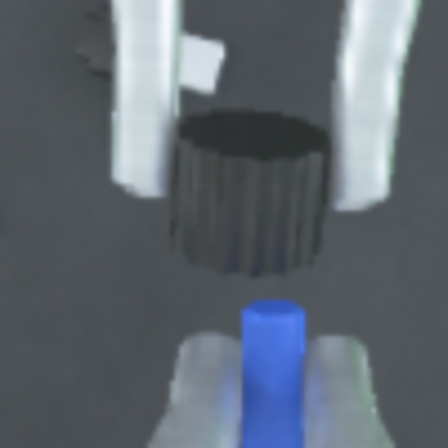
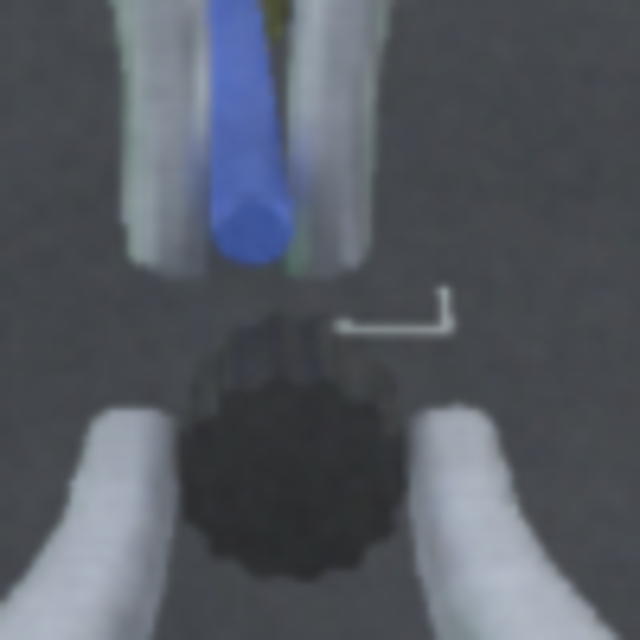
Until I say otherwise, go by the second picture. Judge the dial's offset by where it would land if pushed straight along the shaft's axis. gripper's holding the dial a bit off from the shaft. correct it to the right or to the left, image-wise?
to the left
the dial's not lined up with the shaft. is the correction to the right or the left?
to the left
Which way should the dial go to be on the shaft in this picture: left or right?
left
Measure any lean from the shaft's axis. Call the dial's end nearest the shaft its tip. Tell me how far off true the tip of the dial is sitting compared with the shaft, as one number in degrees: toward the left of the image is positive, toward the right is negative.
-3°
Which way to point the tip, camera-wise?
Toward the camera.
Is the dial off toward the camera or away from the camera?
away from the camera
